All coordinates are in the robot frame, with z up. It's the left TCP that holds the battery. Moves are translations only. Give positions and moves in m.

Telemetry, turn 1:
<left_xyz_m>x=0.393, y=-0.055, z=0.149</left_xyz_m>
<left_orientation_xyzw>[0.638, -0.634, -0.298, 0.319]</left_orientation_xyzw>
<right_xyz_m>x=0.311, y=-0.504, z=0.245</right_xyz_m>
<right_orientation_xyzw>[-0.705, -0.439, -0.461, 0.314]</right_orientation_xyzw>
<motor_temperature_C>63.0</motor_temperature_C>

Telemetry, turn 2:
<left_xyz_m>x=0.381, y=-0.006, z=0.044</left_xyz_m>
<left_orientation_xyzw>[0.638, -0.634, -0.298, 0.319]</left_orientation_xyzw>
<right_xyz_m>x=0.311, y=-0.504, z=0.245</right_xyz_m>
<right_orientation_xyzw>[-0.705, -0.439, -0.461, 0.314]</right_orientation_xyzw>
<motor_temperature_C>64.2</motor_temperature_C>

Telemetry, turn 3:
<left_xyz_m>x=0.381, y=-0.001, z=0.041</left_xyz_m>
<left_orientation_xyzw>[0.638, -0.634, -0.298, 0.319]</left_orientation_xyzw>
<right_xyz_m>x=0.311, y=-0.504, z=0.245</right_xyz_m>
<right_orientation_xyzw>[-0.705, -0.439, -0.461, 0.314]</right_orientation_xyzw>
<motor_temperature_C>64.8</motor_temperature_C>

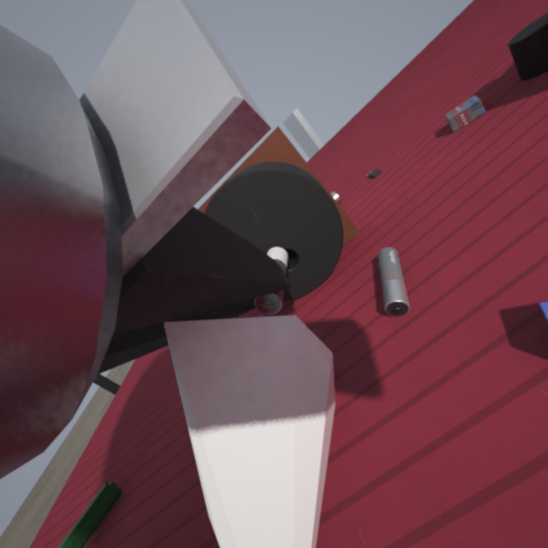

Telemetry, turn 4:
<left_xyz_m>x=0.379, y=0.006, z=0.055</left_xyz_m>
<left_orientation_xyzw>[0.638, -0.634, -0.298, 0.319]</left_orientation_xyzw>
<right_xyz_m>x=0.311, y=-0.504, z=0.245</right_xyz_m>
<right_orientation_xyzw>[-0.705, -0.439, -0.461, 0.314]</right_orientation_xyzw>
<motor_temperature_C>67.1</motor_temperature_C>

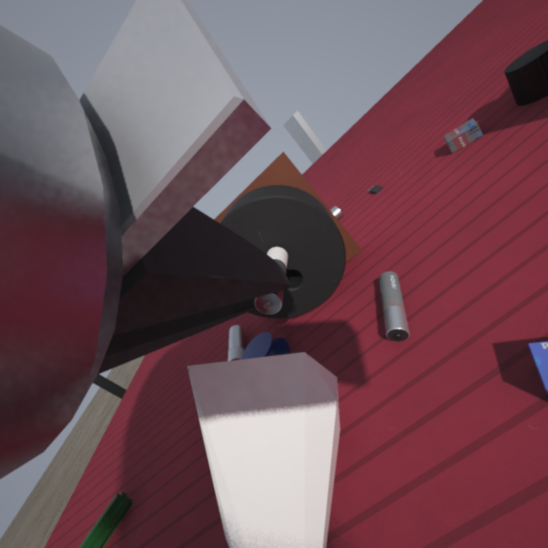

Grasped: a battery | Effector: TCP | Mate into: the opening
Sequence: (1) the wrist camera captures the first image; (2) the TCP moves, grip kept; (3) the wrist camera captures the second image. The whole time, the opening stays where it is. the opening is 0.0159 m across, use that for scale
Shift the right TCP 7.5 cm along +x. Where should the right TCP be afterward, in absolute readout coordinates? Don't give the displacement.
x=0.386, y=-0.504, z=0.245

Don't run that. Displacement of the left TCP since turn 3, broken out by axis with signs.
x=-0.002, y=0.007, z=0.014
